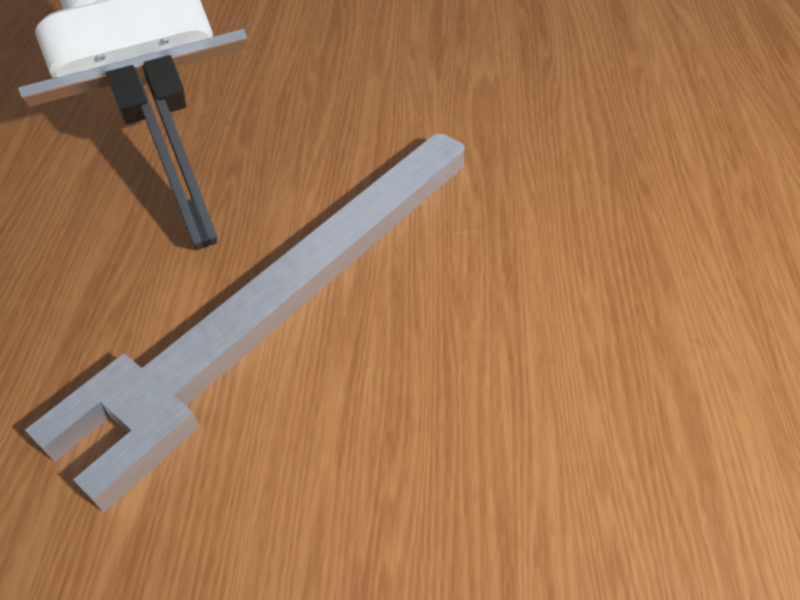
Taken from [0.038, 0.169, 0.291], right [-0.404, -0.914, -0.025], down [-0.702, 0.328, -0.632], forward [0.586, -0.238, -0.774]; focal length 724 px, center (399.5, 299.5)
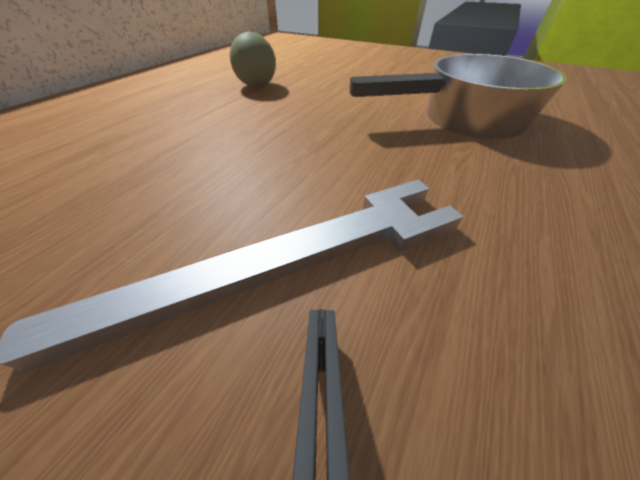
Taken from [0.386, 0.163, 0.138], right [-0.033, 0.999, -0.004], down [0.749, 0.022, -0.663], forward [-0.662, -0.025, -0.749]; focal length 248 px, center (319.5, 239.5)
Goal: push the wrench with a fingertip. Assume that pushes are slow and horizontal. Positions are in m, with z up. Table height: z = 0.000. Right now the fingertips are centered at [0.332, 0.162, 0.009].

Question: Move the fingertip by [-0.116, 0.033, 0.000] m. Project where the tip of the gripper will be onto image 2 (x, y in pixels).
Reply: [365, 191]

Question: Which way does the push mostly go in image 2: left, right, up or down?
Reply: up

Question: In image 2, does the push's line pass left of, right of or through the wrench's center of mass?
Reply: Right of it

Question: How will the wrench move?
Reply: It slides, and turns counterclockwise by about 20° (seen from above).

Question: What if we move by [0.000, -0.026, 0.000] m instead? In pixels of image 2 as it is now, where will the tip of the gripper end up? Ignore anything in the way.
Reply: [272, 322]

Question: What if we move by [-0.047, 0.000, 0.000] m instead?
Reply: [324, 255]
